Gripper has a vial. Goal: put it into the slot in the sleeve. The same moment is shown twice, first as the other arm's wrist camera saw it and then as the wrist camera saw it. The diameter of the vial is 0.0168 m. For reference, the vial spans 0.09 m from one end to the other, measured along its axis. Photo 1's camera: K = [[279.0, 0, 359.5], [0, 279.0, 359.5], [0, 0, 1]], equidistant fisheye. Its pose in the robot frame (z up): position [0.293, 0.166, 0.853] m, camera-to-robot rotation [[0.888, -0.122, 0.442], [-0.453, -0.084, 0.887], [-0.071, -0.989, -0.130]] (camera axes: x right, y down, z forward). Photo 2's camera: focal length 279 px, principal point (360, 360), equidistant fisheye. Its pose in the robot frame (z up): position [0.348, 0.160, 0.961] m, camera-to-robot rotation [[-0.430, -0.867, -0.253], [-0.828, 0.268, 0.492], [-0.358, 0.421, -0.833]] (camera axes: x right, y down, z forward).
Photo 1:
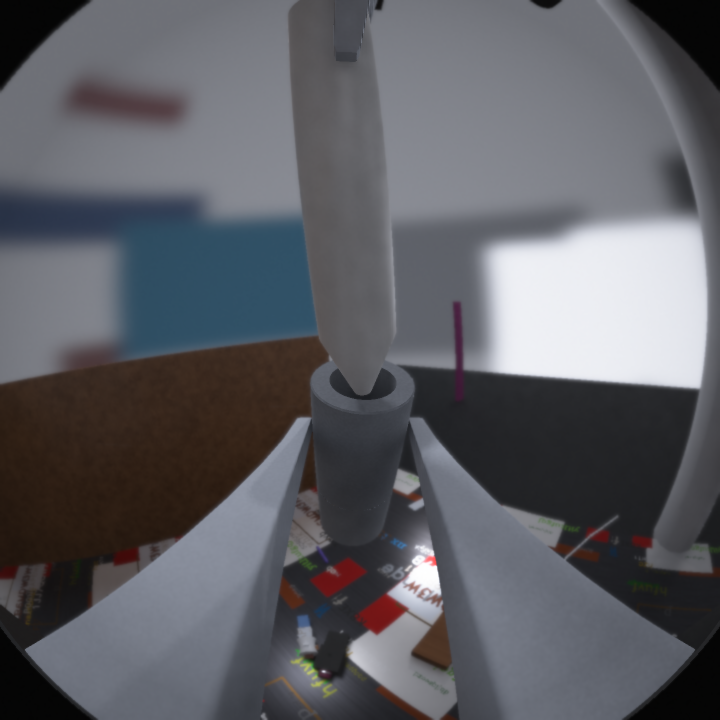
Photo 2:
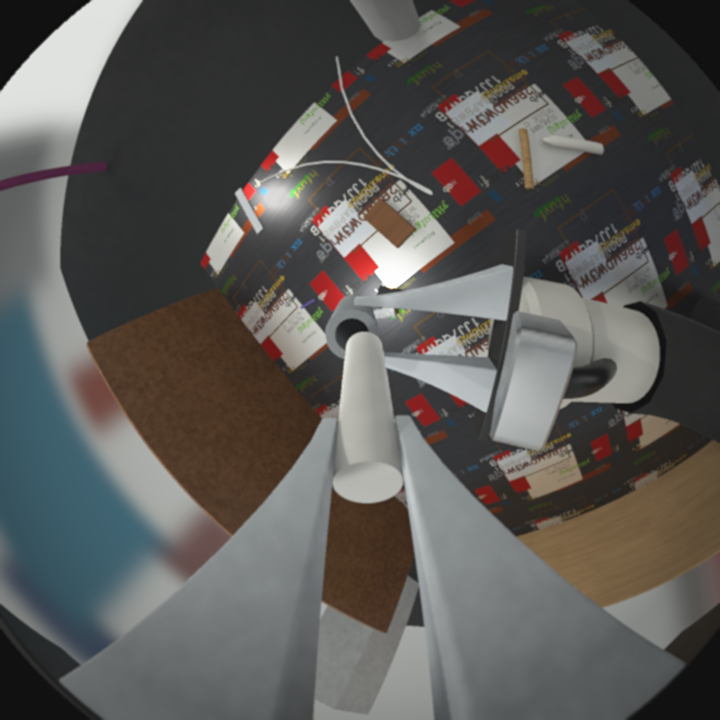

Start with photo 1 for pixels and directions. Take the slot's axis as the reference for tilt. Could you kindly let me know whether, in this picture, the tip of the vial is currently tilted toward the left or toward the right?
The tip is tilted toward the right.
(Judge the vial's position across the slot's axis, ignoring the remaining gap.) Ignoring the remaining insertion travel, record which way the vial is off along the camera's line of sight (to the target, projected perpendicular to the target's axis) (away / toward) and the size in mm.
Toward, 6 mm
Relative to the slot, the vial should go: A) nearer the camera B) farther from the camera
B
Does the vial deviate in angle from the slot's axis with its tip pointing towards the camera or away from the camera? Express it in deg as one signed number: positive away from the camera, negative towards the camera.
1
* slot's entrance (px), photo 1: (363, 379)
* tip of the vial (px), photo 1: (362, 390)
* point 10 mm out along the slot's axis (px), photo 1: (365, 345)
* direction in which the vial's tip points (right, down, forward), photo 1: [0.08, 0.88, 0.48]
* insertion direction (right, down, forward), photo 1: [-0.06, 0.88, 0.47]
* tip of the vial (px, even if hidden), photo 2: (363, 336)
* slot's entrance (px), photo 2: (352, 335)
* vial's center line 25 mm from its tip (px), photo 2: (364, 358)
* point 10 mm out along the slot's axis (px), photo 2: (351, 340)
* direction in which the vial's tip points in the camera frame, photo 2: [0.00, -0.46, 0.89]
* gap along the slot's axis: 1 mm
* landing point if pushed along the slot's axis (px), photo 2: (363, 335)
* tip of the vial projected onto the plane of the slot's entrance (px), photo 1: (362, 393)
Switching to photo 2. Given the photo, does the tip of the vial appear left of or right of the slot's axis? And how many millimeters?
6 mm right
